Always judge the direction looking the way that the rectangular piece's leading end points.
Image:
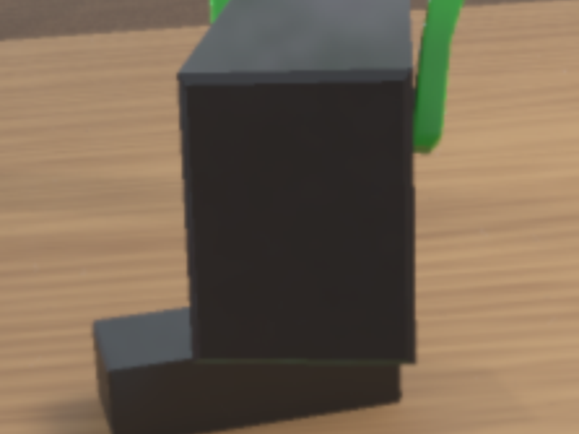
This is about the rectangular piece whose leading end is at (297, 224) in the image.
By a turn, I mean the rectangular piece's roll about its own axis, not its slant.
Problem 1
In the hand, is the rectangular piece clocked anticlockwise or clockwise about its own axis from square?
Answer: Clockwise
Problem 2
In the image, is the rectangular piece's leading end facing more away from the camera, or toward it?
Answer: Toward
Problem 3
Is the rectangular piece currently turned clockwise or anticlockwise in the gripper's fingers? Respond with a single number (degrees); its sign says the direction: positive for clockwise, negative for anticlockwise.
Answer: 7
